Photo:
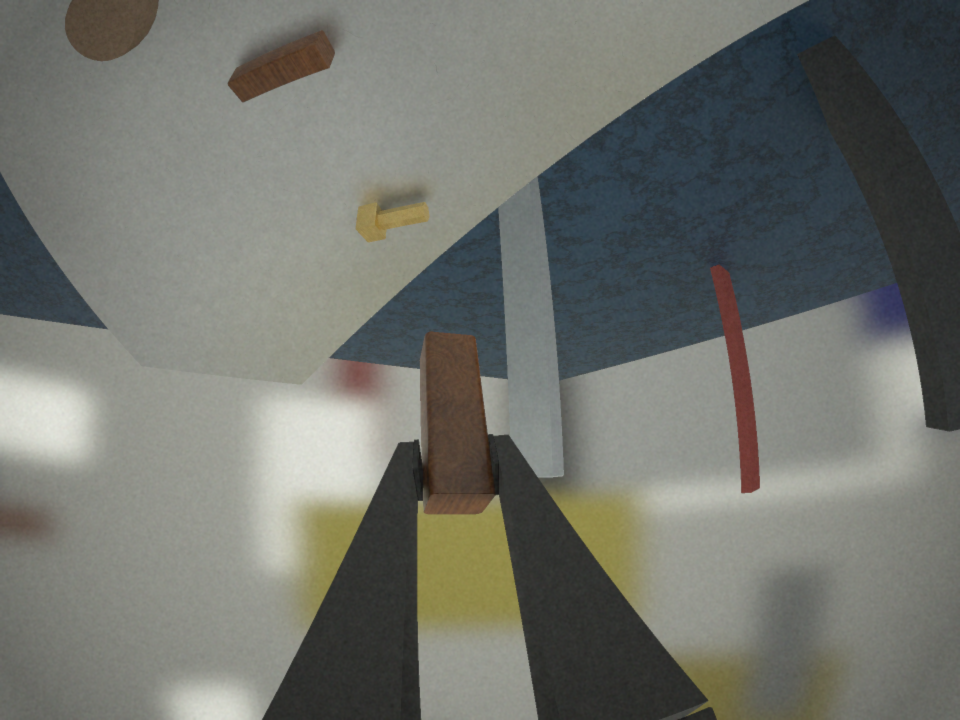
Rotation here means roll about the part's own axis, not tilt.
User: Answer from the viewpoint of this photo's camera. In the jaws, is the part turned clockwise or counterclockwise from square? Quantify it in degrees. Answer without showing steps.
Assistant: Clockwise, 13 degrees
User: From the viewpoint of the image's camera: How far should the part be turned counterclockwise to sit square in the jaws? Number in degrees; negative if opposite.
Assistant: 13
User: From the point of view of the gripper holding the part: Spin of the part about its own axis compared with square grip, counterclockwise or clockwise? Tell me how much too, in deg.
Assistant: Clockwise, 13 degrees
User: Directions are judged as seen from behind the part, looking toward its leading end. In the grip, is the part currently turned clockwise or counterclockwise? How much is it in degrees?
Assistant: Clockwise, 13 degrees
